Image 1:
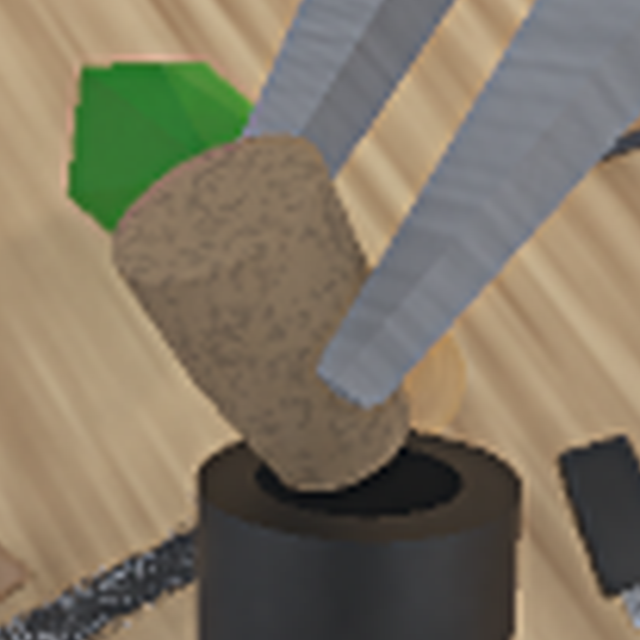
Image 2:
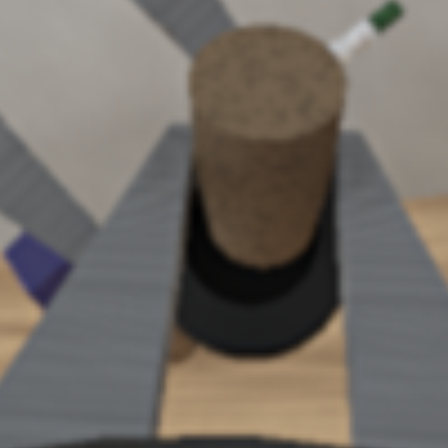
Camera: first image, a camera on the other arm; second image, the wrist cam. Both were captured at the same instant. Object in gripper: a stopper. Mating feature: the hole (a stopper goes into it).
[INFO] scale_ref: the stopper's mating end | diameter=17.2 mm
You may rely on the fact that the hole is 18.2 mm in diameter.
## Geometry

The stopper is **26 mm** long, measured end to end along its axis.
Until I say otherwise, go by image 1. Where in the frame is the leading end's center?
(341, 436)

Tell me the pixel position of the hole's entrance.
(359, 477)

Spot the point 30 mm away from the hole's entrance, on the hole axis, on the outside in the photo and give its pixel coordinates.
(370, 134)

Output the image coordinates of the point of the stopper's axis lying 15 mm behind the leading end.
(271, 307)

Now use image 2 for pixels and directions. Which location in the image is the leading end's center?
(261, 222)

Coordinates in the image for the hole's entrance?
(249, 231)

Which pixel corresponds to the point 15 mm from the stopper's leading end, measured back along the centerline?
(264, 142)

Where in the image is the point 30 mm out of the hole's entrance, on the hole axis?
(248, 204)

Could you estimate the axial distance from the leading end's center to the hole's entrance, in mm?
3.6 mm

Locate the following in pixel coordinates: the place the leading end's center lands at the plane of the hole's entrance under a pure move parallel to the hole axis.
(261, 224)

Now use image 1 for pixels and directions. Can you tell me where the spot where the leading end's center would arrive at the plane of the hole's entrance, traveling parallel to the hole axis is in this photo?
(340, 475)

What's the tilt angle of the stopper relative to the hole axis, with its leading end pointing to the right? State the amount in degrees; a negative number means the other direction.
23

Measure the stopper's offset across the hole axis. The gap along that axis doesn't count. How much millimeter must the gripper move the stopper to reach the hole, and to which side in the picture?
1.7 mm to the right

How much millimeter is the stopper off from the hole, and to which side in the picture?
1.7 mm to the left

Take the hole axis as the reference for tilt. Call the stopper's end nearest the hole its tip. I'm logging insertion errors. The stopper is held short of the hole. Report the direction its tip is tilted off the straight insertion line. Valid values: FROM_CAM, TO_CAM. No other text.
FROM_CAM

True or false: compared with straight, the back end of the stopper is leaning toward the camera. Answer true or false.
true

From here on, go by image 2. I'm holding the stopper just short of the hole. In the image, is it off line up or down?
up
